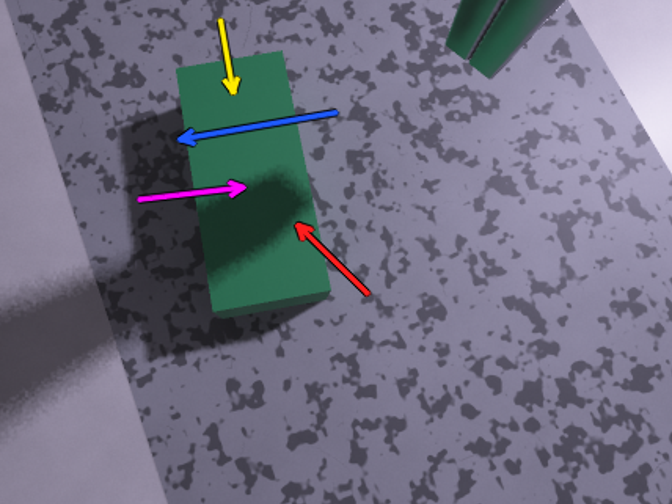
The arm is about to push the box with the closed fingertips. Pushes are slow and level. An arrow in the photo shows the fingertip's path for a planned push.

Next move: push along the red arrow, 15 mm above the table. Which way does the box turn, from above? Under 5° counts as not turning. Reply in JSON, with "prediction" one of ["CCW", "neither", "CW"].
{"prediction": "CW"}
